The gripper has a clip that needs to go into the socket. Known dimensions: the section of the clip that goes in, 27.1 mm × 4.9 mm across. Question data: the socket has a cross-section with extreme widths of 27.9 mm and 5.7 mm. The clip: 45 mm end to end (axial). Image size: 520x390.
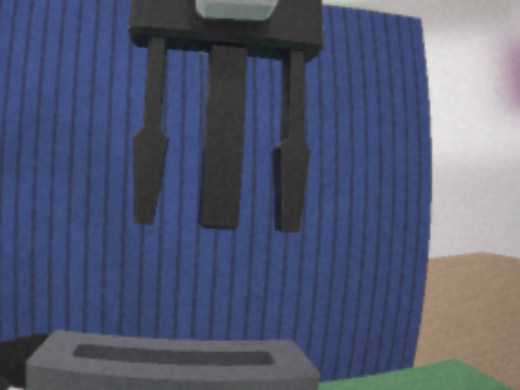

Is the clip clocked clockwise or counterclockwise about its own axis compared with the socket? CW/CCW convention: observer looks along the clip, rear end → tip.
counterclockwise
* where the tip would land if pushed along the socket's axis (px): [209, 344]

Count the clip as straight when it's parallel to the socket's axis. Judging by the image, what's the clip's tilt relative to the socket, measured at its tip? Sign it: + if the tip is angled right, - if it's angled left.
-2°

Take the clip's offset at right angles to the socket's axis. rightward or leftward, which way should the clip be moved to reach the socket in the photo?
leftward

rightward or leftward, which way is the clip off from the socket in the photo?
rightward

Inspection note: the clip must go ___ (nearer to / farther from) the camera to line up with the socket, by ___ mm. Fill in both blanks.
Nearer to, 6 mm

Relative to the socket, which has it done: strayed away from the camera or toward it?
away
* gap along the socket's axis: 18 mm
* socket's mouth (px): [174, 357]
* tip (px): [216, 228]
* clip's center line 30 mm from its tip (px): [227, 34]
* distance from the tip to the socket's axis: 8 mm
